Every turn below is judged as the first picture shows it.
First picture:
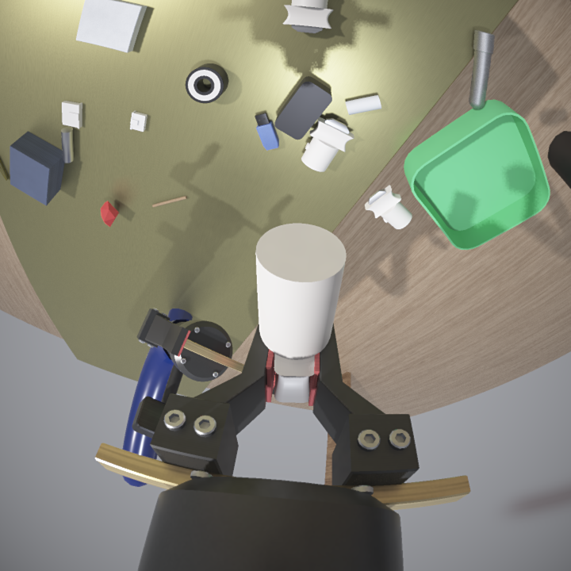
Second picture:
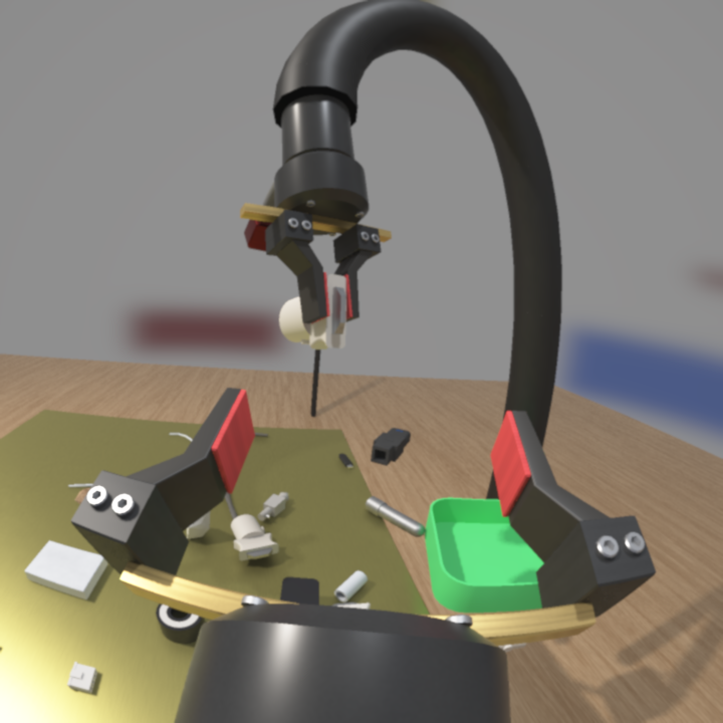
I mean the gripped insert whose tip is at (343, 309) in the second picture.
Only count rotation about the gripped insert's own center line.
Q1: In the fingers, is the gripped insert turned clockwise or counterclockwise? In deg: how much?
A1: Counterclockwise, 4°
